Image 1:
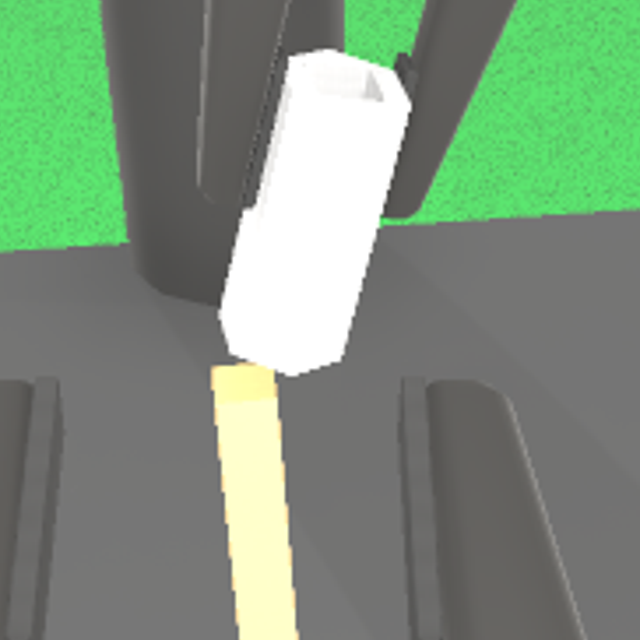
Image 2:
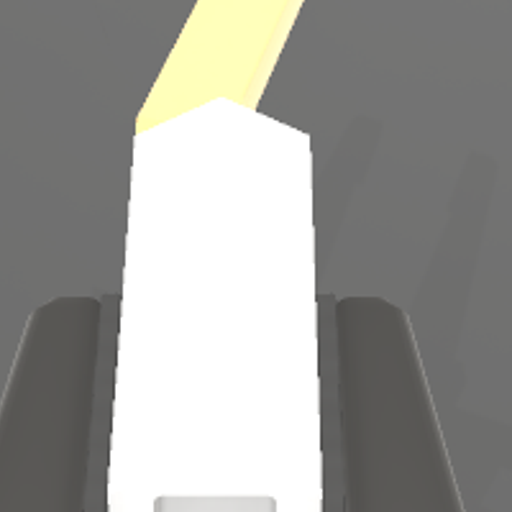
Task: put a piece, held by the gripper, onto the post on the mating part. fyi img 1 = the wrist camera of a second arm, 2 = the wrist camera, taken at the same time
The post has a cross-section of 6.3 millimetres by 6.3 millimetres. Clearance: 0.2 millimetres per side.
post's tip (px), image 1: [243, 382]
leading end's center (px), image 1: [279, 339]
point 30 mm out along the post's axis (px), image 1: [220, 130]
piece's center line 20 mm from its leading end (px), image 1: [321, 173]
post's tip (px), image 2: [176, 159]
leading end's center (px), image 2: [223, 170]
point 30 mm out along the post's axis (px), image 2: [21, 481]
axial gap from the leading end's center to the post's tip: 2.9 mm
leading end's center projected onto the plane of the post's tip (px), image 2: [234, 144]
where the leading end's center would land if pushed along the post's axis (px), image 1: [280, 361]

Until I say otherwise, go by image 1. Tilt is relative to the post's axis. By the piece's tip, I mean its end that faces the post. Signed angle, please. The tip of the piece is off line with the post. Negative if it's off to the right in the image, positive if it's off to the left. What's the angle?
15.8°

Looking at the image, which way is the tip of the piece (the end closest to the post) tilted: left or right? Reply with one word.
left

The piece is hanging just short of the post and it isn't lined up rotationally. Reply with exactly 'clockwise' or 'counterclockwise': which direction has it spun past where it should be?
counterclockwise

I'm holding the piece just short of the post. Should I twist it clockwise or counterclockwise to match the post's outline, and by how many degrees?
Clockwise, 6.8 degrees.

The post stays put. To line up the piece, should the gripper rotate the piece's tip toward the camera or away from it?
Rotate the tip 1.7° away from the camera.

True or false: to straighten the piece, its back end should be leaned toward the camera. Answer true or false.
true

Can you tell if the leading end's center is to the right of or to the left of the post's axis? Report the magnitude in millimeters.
4.0 mm right

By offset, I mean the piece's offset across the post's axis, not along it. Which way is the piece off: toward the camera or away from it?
Away from the camera, 3.0 mm.

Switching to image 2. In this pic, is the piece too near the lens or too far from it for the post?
Too near

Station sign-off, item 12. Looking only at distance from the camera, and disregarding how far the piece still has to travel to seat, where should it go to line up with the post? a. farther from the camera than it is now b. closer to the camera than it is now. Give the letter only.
a
